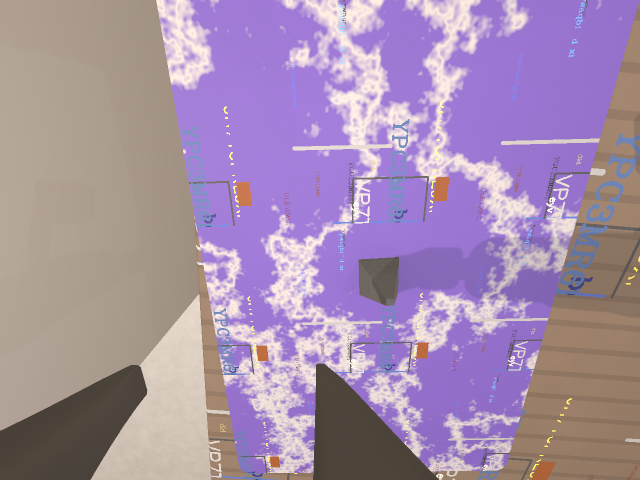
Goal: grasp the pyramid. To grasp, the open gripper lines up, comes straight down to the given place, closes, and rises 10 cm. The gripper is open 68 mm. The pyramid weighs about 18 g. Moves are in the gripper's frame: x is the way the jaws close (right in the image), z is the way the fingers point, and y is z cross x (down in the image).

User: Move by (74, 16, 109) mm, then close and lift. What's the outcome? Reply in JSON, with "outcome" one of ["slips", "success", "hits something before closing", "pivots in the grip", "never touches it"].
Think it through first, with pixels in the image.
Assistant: Open fingertips: (327, 283) and (413, 282)
Their height above the table: 23 mm
Way in: clear.
The fingers overlap it by 19 mm from their tips.
Width at the pads: 18 mm
Once gripped, the pads press on it about 20° from head-on.
Weight: about 18 g
Center of mass: (381, 283), 4 mm horizontally from the middle of where it's gripped
The pads can hold that.
Answer: {"outcome": "success"}

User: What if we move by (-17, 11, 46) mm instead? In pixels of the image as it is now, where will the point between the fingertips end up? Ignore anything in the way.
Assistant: (227, 329)

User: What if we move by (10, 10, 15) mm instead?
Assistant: (265, 370)

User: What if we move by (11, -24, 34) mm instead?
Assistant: (269, 282)
